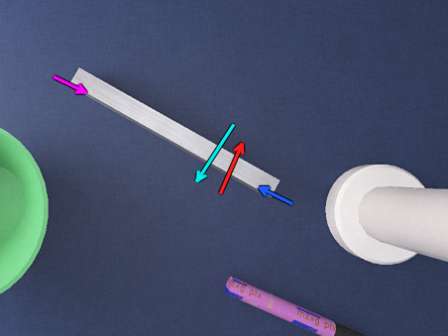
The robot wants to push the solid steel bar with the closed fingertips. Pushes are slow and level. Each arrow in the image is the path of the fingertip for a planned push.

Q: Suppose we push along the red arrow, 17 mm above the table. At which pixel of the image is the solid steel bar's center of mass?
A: [172, 132]

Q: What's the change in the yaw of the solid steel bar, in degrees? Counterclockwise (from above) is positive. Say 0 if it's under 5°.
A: 18
